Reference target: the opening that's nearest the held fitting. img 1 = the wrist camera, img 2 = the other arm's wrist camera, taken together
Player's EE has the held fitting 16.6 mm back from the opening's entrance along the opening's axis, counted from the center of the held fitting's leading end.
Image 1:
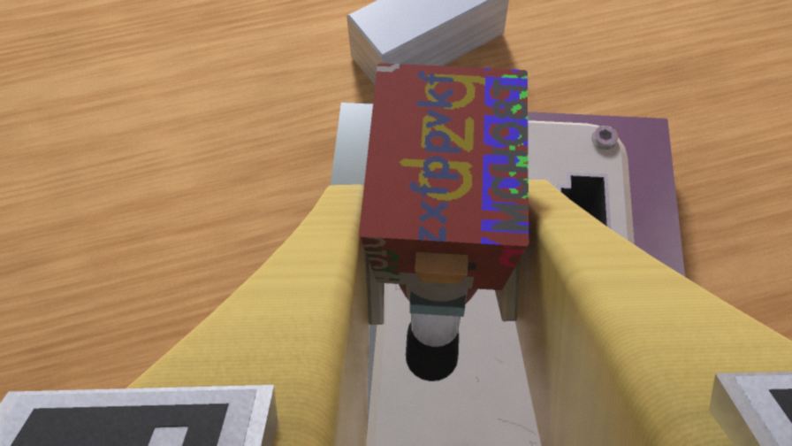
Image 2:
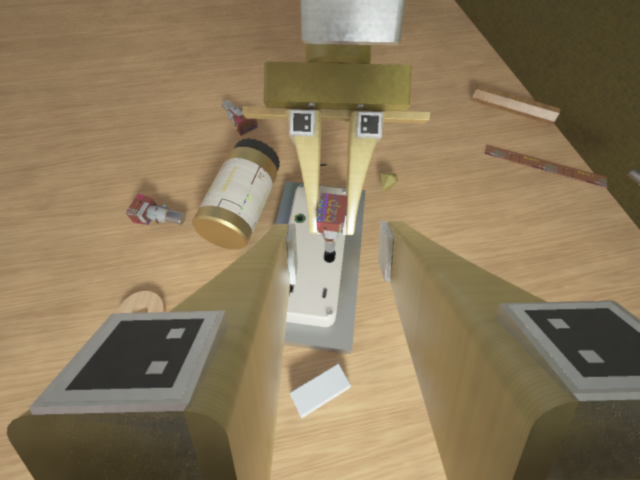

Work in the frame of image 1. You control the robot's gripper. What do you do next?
It's lined up and straight, so push it straight in.
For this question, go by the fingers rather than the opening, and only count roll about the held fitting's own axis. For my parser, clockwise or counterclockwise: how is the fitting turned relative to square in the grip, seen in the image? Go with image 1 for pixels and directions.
clockwise
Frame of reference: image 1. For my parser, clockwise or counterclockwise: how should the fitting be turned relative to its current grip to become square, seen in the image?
counterclockwise
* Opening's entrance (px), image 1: [432, 344]
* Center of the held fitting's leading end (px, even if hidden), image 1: [435, 313]
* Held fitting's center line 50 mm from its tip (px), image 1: [447, 157]
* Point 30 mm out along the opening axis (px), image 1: [436, 282]
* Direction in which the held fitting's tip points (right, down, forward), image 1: [0.02, 0.48, 0.88]
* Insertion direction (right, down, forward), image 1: [0.02, 0.48, 0.88]
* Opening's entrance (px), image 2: [329, 255]
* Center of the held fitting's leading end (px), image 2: [330, 245]
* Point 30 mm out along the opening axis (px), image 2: [330, 237]
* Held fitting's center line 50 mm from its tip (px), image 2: [332, 210]
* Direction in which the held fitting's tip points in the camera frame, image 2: [0.00, 0.51, 0.86]
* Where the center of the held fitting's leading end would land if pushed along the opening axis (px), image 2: [329, 255]
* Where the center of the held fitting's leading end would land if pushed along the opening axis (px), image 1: [433, 345]
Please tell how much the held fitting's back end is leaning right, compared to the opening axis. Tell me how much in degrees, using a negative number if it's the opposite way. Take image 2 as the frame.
-0.2
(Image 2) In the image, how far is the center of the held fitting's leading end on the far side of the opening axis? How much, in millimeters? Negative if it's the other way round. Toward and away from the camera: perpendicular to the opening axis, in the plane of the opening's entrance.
0.0
